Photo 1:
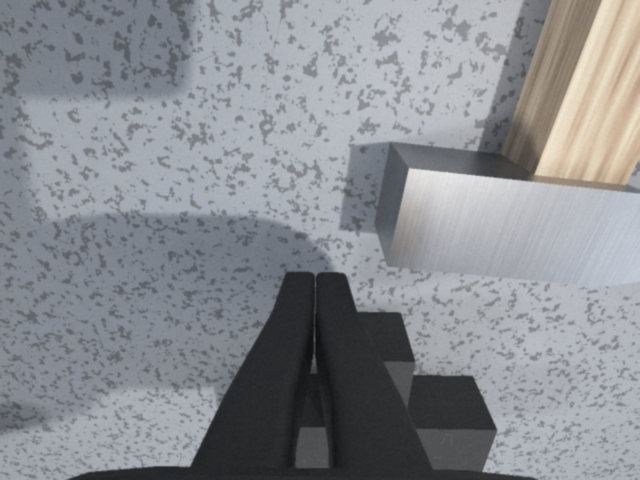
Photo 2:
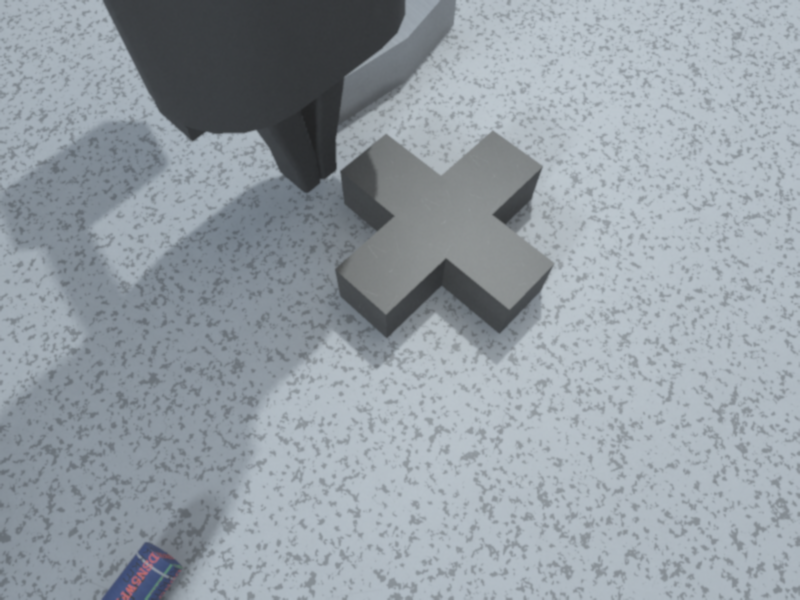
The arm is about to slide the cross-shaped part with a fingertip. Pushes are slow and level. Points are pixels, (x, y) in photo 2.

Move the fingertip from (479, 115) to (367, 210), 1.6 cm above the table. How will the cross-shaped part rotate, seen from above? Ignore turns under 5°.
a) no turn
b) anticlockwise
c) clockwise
b
